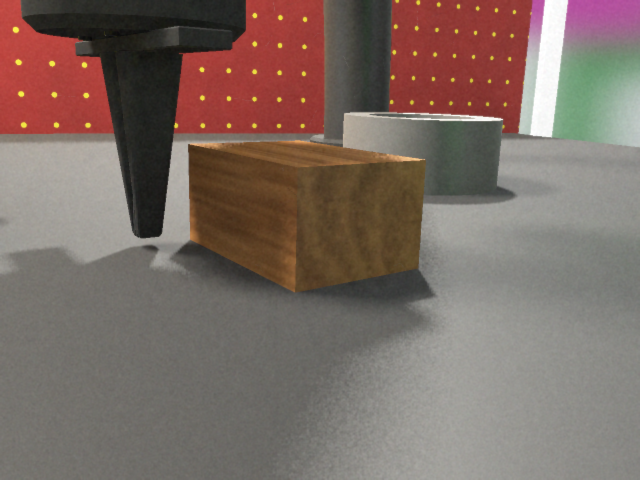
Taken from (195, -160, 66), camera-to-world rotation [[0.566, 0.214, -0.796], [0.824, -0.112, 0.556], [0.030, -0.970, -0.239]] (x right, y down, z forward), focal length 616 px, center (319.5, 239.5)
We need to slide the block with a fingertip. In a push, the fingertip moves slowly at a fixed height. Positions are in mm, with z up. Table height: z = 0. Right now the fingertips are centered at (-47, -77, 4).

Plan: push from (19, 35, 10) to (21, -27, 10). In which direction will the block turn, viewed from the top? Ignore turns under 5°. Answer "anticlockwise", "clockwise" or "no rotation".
clockwise
